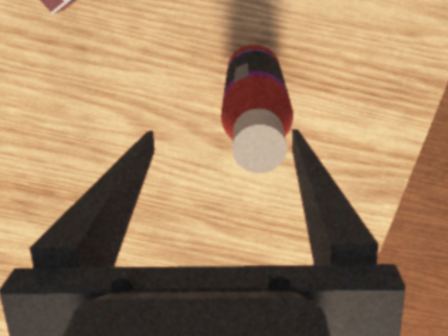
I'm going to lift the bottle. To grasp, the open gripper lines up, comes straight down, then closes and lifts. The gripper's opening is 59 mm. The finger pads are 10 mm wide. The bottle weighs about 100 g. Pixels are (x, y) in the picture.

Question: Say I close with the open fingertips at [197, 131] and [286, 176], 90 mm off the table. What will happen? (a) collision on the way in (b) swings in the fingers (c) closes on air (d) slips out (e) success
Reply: d
